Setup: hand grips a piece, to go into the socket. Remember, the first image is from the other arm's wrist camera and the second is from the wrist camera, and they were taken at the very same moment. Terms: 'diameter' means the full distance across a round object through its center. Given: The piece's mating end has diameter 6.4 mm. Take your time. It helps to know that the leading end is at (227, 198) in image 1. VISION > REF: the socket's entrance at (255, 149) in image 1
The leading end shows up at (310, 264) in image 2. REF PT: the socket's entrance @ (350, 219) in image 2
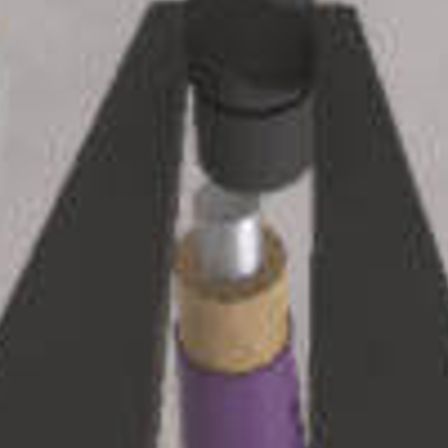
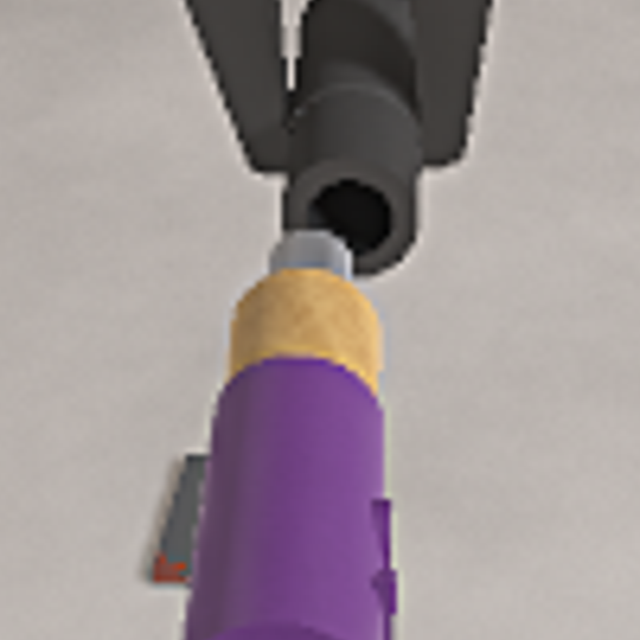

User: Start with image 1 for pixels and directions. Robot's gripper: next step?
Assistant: Move the piece 2.7 mm right. Then push it straight in.
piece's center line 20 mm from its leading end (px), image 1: (233, 327)
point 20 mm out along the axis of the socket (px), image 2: (340, 373)
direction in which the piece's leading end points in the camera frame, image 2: [0.01, -0.73, 0.68]
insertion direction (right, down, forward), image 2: [0.01, -0.73, 0.68]
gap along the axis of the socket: 6.5 mm
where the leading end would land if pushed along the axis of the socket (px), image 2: (314, 217)
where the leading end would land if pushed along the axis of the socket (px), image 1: (224, 152)
